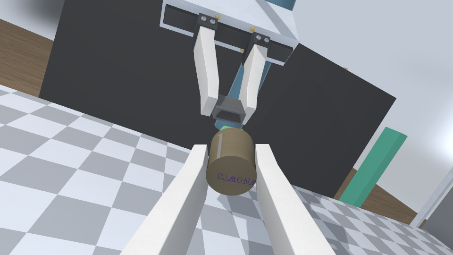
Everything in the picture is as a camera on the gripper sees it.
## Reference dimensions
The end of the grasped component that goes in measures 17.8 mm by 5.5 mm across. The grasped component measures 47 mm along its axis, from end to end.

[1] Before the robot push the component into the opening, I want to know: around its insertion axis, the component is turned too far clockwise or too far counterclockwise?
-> Too far counterclockwise
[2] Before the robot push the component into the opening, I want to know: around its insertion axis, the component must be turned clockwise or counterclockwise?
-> Clockwise
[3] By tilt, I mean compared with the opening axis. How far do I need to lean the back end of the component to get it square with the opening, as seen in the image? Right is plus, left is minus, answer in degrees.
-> 7.6°
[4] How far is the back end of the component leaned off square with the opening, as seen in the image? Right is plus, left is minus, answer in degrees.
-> -7.6°
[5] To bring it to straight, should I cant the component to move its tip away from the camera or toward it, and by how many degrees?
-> Tip toward the camera, 4.5°
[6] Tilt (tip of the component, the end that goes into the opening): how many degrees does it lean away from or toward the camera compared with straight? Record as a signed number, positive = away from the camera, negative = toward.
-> 4.5°
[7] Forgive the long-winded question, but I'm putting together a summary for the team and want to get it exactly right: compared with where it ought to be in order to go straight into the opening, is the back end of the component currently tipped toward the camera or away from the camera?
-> Toward
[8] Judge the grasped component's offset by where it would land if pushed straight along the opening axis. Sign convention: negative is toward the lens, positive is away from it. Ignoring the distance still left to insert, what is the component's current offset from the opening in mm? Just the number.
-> 5.0
